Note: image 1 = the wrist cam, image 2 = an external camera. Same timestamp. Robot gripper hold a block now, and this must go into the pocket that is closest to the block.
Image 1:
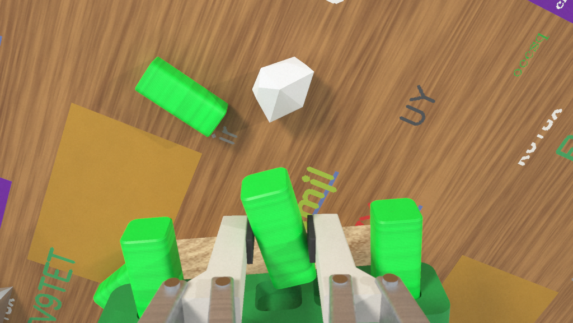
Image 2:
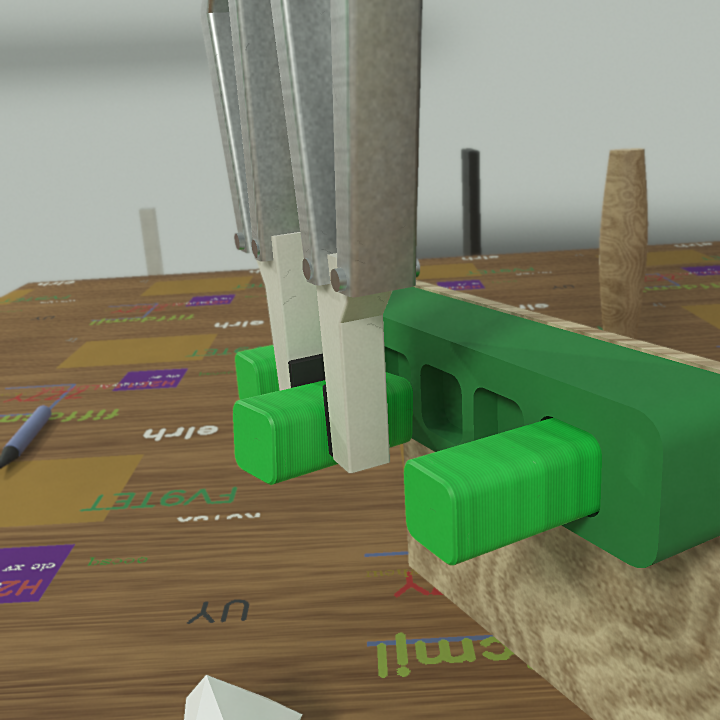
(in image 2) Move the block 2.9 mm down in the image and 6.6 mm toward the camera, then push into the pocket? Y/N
No. Tilt the block's back end 11.5° away from the camera, pivoting on its tip. Then make that move, and push it straight in.
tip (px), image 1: [294, 271]
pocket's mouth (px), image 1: [278, 294]
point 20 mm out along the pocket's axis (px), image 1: [274, 253]
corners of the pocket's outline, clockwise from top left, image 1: [256, 281], [300, 278], [302, 308], [254, 312]
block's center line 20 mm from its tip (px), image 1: [280, 232]
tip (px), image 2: [391, 404]
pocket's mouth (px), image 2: [440, 403]
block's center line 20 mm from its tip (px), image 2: [331, 421]
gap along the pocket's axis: 10.6 mm
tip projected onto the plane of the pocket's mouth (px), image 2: [425, 396]
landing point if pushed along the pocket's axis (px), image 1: [296, 293]
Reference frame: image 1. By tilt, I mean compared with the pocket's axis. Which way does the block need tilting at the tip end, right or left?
Left
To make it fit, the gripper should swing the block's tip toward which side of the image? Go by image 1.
Left
